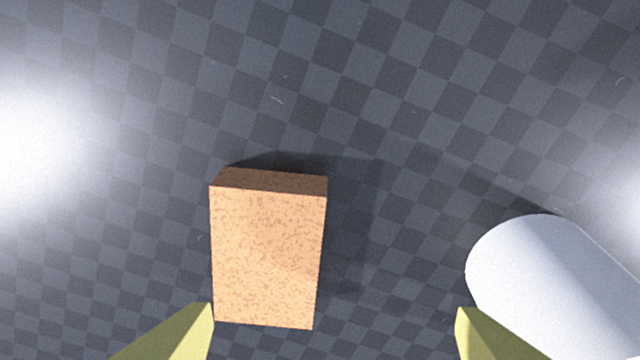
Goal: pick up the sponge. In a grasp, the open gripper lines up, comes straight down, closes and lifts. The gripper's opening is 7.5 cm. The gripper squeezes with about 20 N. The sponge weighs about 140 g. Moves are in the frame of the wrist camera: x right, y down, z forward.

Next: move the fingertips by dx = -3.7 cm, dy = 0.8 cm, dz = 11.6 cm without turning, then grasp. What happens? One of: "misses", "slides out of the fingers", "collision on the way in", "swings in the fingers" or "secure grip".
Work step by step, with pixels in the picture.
Open fingertips: [206, 258] and [326, 260]
Their height above the table: 2.3 cm
Way in: clear.
The fingers overlap it by 0.5 cm from their tips.
Width at the pads: 6.6 cm
Once gripped, the pads press on it about 5° from head-on.
Weight: about 140 g
Center of mass: [269, 250], 0.1 cm horizontally from the middle of where it's gripped
The pads can hold that.
Answer: secure grip
